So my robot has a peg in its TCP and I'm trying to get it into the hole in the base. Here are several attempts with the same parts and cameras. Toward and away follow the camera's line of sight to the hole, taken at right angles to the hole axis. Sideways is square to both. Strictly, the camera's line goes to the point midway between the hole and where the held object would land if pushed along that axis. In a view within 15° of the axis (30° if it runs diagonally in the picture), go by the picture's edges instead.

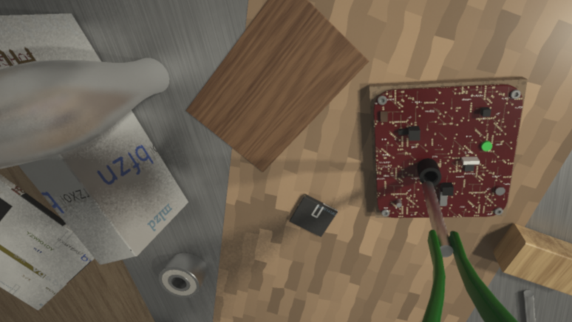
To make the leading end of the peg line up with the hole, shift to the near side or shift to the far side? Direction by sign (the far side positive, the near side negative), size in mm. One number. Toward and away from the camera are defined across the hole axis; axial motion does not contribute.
-3.2

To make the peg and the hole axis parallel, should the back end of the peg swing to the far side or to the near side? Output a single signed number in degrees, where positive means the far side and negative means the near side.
1

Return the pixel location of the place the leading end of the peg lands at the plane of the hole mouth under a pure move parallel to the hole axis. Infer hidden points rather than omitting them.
(426, 183)

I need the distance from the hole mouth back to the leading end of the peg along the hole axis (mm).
3.5 mm

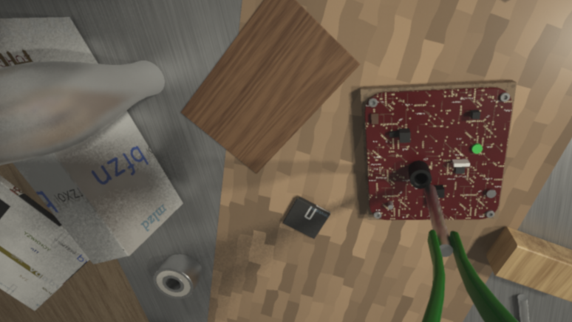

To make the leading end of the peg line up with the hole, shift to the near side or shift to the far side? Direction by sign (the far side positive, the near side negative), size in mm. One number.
-6.2

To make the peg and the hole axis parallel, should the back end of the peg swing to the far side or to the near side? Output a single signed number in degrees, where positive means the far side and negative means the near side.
3

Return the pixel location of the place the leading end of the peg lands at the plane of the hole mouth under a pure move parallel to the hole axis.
(429, 186)

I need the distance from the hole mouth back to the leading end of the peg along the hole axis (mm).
3.7 mm

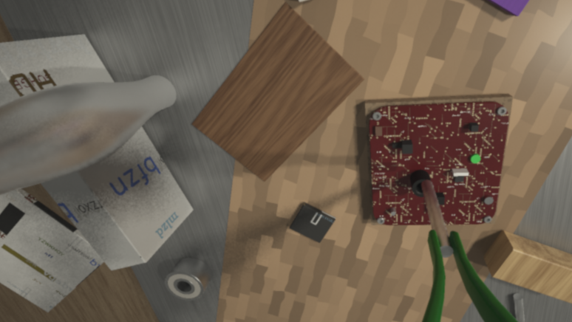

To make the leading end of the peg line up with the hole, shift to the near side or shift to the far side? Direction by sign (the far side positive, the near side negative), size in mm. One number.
8.6

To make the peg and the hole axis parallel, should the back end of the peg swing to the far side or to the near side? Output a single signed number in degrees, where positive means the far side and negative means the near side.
0

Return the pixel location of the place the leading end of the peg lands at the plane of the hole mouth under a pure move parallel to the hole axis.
(424, 175)

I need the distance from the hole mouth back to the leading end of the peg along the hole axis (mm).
11.0 mm

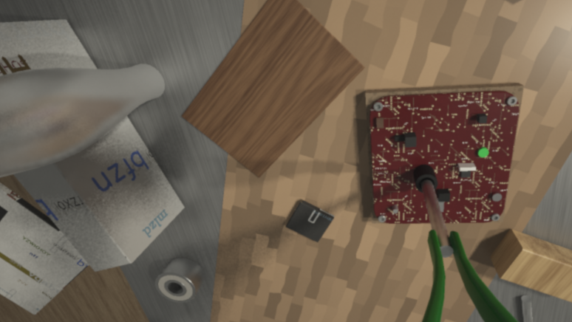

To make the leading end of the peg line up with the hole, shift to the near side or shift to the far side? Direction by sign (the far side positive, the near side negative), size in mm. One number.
0.0

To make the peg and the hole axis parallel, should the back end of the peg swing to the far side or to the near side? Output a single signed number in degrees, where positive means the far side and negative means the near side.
0

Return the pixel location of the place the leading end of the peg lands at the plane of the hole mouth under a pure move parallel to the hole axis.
(426, 184)

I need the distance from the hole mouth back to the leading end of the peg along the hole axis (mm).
0.9 mm

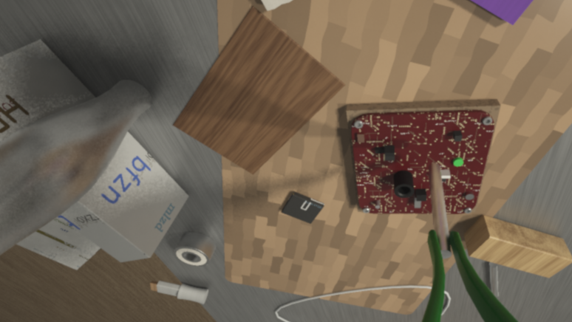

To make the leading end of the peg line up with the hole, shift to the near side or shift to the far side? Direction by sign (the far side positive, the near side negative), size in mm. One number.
26.2

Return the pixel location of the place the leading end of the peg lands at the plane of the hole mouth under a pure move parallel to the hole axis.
(432, 158)

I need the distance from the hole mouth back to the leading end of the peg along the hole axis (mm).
8.1 mm

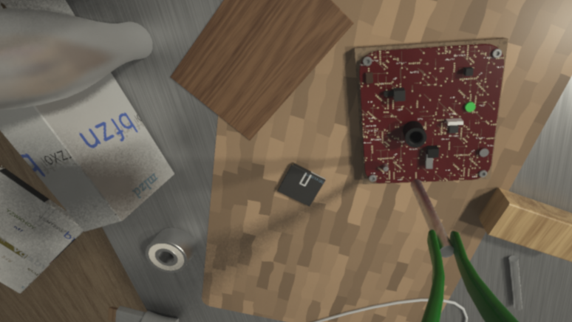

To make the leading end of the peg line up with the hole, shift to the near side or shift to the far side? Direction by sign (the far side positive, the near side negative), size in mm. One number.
-21.7

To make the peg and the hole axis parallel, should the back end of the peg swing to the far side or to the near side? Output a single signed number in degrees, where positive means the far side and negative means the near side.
-2

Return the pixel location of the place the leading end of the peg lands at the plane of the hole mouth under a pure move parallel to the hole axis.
(412, 171)

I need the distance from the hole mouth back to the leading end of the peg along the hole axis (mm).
16.3 mm

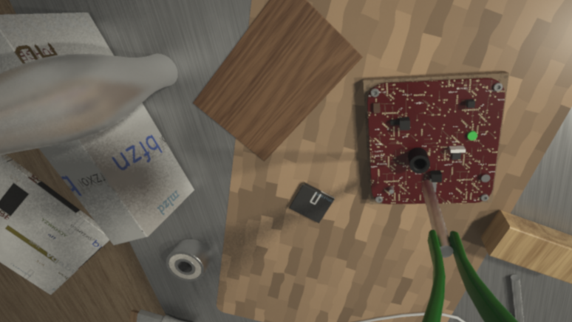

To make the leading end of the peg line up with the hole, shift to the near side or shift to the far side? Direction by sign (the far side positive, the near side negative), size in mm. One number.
-4.0

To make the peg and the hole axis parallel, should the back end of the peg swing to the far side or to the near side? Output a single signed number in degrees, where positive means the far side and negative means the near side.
0

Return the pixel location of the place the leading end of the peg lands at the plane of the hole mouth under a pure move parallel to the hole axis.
(422, 169)

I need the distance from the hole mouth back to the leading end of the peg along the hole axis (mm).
19.9 mm

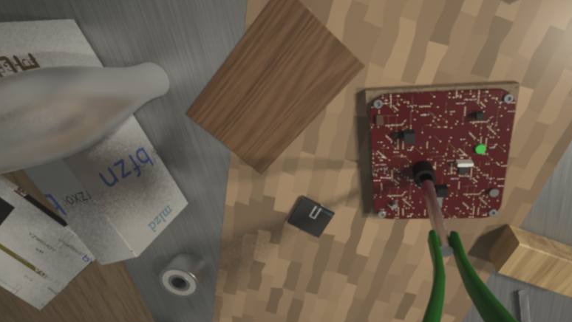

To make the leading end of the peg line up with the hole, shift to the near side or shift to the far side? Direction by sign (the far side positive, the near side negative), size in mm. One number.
-0.2

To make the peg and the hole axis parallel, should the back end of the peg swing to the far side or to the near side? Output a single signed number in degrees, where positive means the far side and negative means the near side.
0

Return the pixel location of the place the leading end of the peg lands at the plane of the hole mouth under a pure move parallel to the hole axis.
(426, 179)

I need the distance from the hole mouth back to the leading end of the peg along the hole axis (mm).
6.2 mm
